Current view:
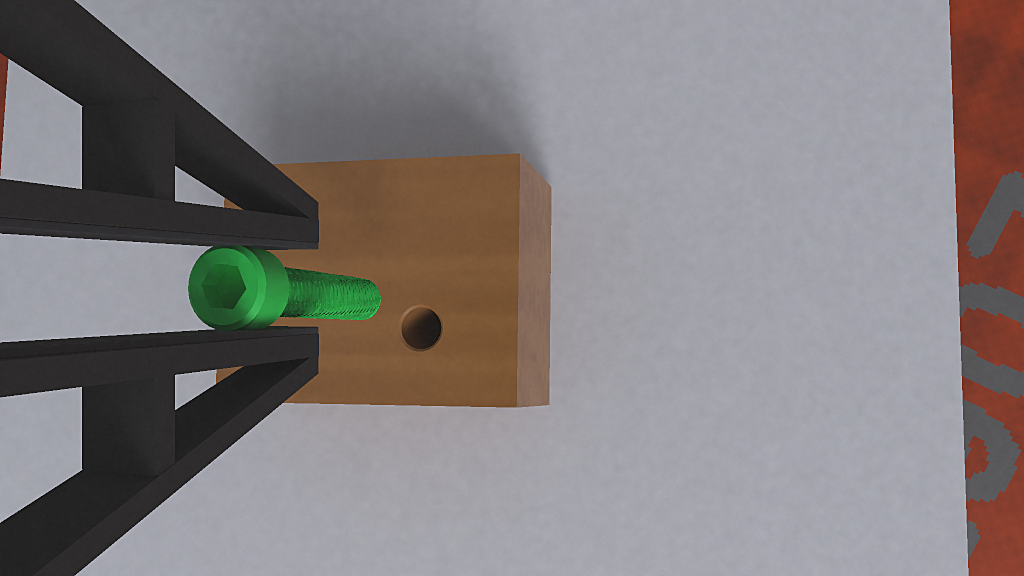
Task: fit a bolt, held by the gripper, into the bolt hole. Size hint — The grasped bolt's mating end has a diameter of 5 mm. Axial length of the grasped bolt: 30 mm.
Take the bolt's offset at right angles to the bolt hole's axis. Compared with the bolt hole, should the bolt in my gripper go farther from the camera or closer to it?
It should go closer to the camera.

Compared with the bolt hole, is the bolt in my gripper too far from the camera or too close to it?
It's too far from the camera.

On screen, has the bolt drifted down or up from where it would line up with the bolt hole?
Up

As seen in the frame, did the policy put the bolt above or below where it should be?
Above

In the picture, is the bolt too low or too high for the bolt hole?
It's too high in the picture.

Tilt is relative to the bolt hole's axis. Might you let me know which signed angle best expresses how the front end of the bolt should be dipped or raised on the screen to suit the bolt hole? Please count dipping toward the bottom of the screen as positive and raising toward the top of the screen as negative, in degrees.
+3°

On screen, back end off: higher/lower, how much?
Lower, 3°
